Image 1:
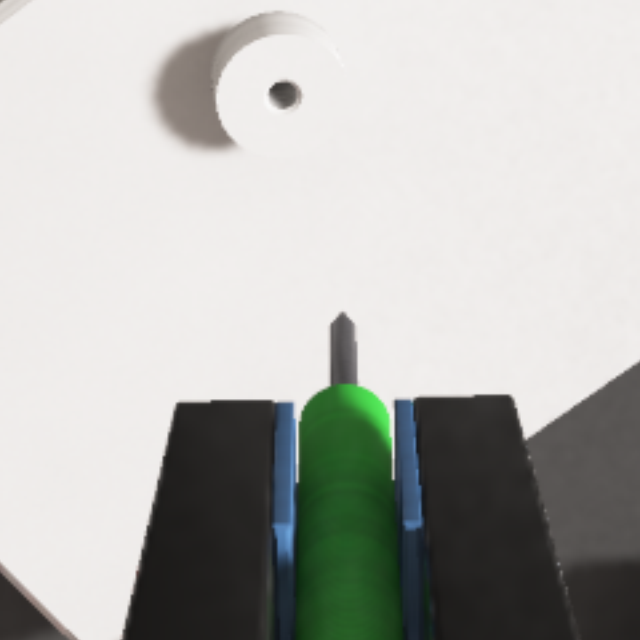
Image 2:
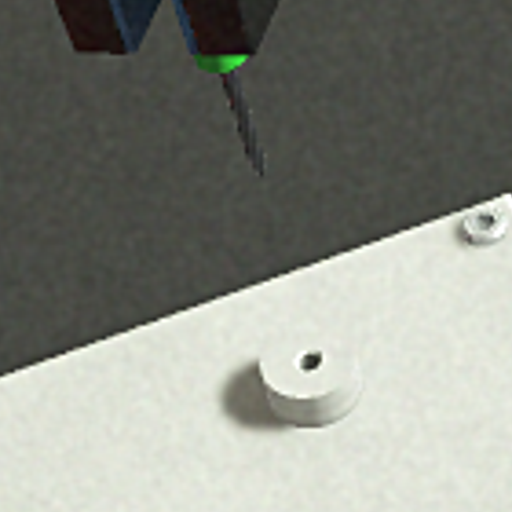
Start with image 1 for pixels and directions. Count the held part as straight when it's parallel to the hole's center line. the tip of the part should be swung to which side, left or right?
left

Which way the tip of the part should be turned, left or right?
It should be turned to the left.

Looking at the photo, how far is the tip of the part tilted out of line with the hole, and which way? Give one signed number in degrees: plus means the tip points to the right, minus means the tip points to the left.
5.8°

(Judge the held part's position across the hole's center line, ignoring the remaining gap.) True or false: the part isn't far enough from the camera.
False

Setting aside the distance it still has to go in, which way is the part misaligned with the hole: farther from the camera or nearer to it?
Farther

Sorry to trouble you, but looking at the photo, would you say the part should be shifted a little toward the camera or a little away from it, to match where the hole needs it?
toward

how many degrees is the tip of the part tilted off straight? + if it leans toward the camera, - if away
-5.5°

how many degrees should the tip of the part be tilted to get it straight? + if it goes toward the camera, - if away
+5.5°
